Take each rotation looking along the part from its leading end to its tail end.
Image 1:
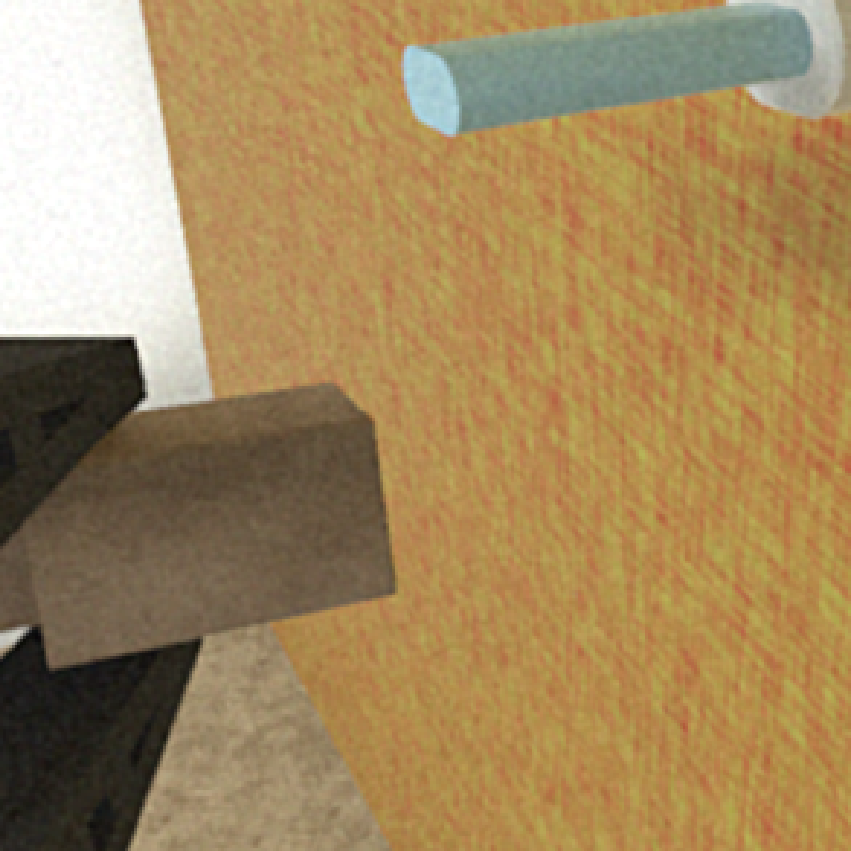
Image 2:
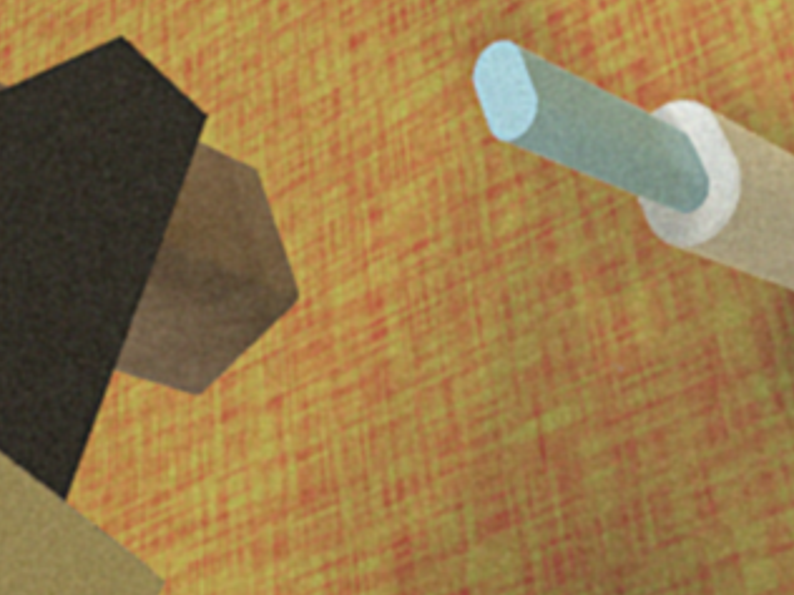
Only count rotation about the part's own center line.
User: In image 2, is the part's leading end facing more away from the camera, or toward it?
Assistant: Away
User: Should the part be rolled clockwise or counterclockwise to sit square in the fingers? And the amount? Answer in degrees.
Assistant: Counterclockwise, 13°
